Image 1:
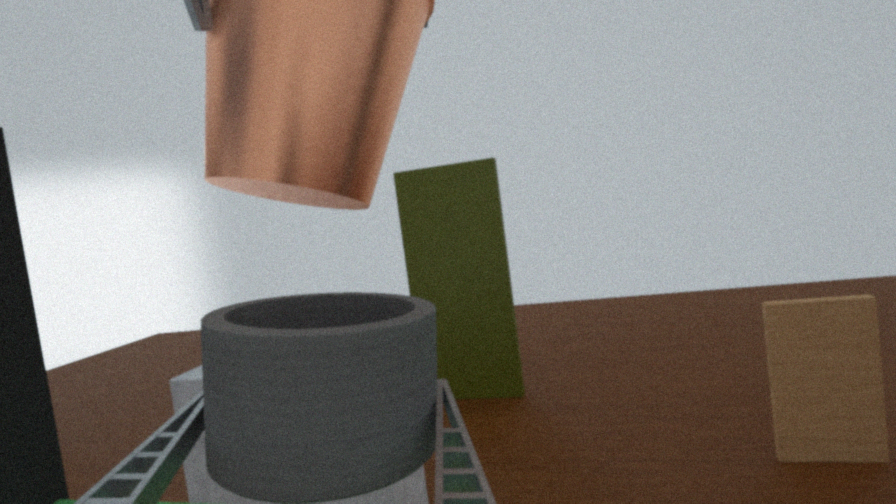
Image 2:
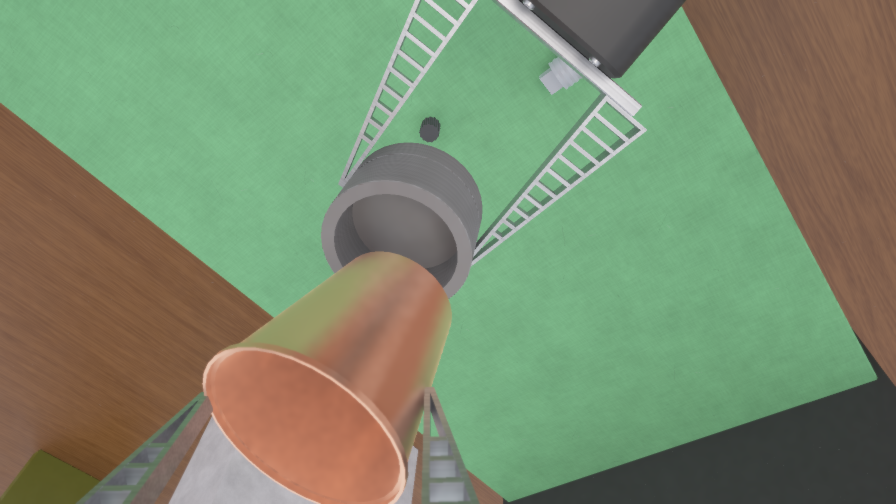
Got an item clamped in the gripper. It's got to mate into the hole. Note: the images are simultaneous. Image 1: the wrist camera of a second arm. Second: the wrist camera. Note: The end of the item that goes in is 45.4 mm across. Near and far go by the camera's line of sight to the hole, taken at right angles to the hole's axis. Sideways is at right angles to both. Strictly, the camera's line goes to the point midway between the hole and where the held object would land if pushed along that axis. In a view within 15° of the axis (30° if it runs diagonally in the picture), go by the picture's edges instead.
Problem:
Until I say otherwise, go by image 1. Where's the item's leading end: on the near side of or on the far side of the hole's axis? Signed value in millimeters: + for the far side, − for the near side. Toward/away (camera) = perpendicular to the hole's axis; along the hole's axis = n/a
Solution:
-2.8
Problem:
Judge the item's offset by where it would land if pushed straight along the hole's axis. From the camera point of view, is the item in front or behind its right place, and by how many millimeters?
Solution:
In front, 2.8 mm
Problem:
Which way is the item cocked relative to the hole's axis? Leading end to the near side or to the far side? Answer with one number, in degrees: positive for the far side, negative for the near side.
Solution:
-5
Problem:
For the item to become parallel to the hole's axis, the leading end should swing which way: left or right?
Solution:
right
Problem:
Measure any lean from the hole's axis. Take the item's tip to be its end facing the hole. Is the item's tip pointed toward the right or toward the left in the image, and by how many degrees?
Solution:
Toward the left, 10°
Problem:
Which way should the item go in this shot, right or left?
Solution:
It should go right.
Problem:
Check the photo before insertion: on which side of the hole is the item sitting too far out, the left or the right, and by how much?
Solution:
The left, 8.4 mm
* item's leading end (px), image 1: (290, 195)
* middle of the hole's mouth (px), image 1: (323, 308)
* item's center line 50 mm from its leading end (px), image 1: (316, 27)
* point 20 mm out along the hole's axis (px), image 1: (321, 241)
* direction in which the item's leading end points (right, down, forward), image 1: [-0.13, 0.99, -0.07]
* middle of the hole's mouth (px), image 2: (395, 250)
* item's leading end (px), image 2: (395, 302)
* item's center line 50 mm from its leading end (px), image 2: (325, 399)
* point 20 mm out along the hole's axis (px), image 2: (382, 277)
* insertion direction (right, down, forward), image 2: [0.17, -0.53, 0.83]
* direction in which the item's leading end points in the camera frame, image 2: [0.36, -0.51, 0.78]
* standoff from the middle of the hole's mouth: 33.8 mm
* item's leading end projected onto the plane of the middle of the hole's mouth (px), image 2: (415, 253)
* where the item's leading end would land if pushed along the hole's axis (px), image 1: (293, 312)
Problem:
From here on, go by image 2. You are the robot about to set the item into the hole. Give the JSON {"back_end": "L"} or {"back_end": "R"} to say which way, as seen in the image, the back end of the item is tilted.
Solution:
{"back_end": "L"}
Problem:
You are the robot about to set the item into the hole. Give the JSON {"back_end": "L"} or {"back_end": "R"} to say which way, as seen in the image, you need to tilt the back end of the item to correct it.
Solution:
{"back_end": "R"}
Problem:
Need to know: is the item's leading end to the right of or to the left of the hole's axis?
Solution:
right
